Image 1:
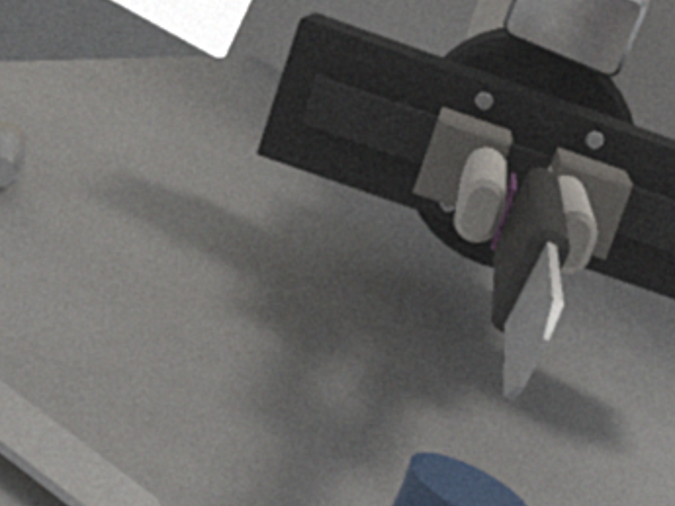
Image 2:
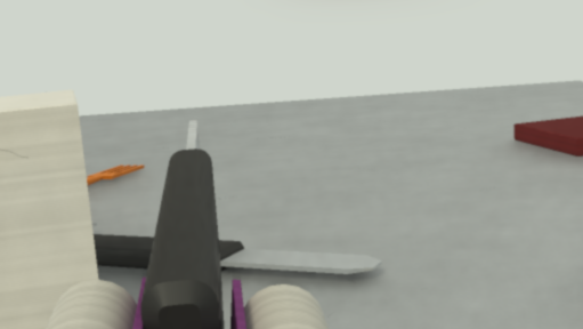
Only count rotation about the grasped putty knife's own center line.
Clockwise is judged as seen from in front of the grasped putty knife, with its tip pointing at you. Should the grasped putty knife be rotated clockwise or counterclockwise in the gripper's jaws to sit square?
Counterclockwise
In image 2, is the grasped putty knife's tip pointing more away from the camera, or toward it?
Away
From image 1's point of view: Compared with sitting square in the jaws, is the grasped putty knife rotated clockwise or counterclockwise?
Clockwise
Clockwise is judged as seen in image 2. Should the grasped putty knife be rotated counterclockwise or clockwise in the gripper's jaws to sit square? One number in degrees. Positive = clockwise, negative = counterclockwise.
+7
